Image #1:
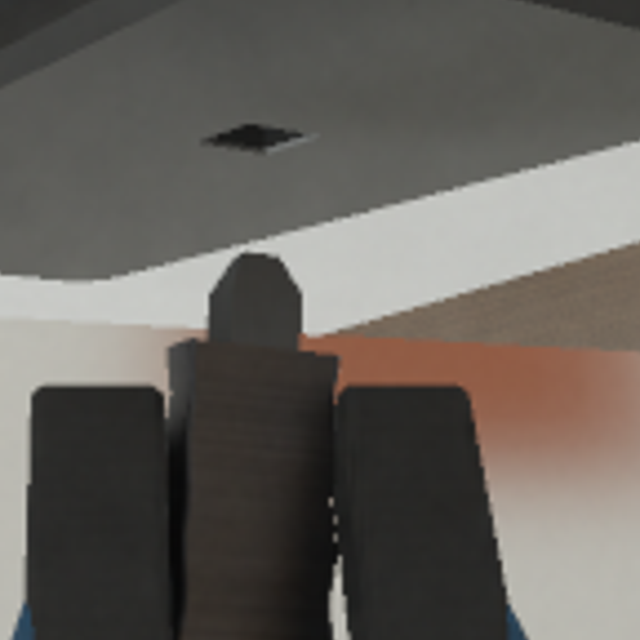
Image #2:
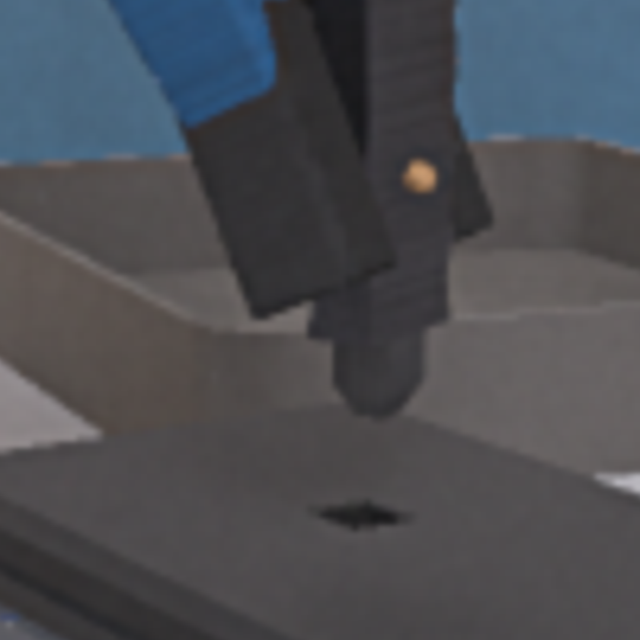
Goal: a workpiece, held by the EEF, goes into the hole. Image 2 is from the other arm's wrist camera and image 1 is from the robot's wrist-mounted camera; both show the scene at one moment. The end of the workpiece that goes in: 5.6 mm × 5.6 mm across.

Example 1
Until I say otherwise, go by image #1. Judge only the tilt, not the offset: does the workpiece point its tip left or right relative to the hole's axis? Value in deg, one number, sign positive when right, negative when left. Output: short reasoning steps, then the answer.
Tip at (255, 256)
20 mm back along its center line: (246, 529)
If it were straight, that would be at (263, 530)
The difference has a component of 17.0 px left
At about 13.73 px/mm, that's 17.0 / 13.73 = 1.2 mm
Its back end leans asin(1.2 / 20) = 3° that way, so its tip points right
Final answer: 3

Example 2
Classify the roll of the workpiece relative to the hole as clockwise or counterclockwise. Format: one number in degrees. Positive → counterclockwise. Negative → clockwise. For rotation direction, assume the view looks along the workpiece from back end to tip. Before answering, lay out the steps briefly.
Across its tip, its midline runs from (239, 254) to (272, 258)
Matched to the hole, that would run from (241, 253) to (270, 259)
So it's rolled about 17° counterclockwise
Final answer: 17

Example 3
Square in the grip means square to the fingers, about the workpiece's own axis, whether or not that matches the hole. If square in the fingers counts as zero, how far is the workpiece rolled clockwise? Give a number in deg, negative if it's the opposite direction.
15

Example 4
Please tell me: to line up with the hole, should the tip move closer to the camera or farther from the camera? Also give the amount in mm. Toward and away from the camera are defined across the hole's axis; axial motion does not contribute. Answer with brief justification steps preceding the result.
Image #1: tip at (255, 256), hole at (257, 139)
Image #2: tip at (377, 413), hole at (362, 514)
Let g be the gap along the axis, d the offset away from image #1's camera, and s the offset to the right in image #1
s ≈ -0.4 mm
In image #1 it looks 9.0 mm out along the axis: 0.97 g + 0.25 d = 9.0
In image #2 it looks 0.9 mm across the axis (right is positive): 0.96 d + 0.27 s = 0.9
Solving: g = 9.0 mm, d = 1.0 mm
Final answer: closer, 1.0 mm

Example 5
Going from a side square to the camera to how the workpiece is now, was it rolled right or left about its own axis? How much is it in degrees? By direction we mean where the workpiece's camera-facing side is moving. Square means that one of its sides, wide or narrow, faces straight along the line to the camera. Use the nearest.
Hard to tell from this view: somewhere between 11 degrees right and 40 degrees right. A closer look or another angle would help.
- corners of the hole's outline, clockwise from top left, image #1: (201, 142), (249, 125), (314, 136), (265, 153)
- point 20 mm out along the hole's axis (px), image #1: (265, 401)
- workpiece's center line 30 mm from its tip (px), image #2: (384, 43)
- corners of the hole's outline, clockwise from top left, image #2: (310, 511), (370, 501), (414, 518), (353, 529)
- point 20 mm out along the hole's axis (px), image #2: (373, 280)
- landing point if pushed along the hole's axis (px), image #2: (372, 517)
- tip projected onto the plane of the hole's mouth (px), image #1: (252, 142)

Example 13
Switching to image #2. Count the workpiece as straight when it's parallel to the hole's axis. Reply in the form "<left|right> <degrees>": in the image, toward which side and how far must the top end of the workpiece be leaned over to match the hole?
right 2

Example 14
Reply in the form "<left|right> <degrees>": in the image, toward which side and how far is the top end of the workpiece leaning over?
left 2
